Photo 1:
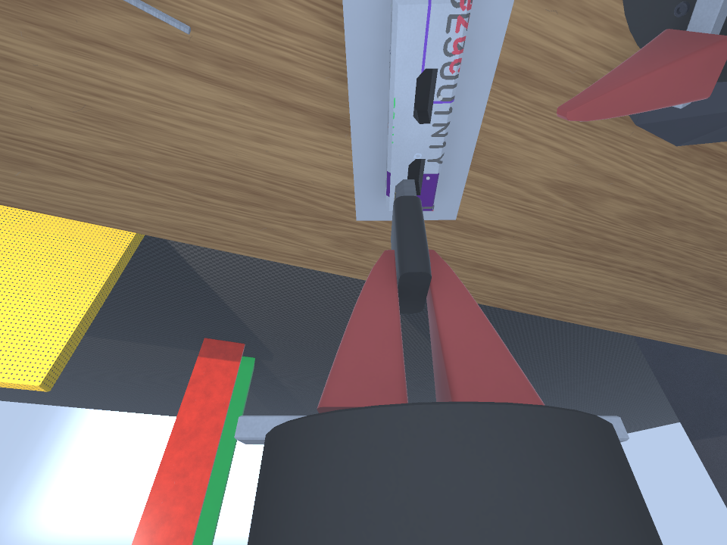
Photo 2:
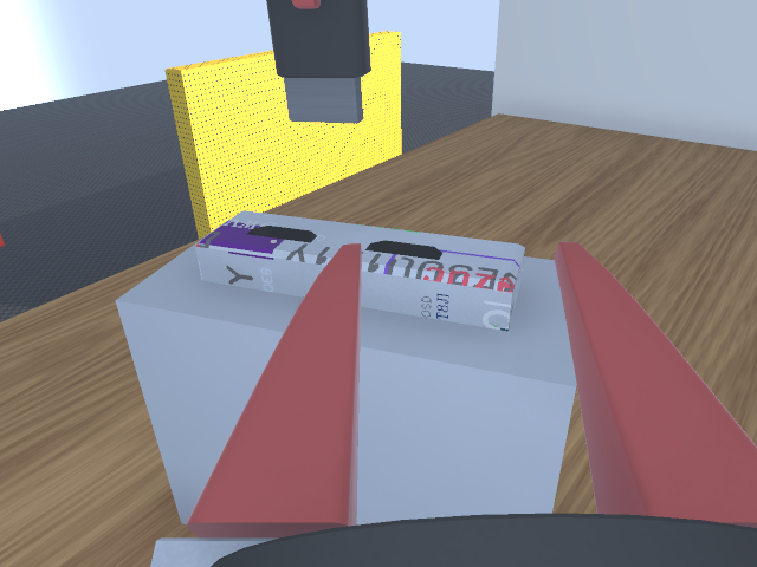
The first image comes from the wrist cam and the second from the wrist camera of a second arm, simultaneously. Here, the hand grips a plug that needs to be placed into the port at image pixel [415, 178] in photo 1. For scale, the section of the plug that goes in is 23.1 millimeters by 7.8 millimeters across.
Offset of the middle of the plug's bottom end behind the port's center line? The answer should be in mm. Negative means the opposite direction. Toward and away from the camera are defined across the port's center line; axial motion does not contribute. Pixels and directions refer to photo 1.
-16.2
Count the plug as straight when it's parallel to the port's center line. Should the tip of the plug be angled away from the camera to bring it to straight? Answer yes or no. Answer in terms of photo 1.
yes
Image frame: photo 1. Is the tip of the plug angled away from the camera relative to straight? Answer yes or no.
no
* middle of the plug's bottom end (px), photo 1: (402, 200)
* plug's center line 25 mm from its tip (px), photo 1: (406, 241)
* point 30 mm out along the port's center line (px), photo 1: (419, 214)
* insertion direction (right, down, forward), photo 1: [0.02, -0.79, 0.61]
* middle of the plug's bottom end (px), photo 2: (328, 119)
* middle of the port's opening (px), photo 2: (283, 233)
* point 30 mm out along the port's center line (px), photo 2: (273, 145)
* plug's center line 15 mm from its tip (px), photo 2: (323, 68)
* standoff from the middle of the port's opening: 36.5 mm
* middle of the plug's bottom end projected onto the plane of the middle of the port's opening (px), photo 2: (335, 226)
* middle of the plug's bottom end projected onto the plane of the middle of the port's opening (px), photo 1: (398, 154)
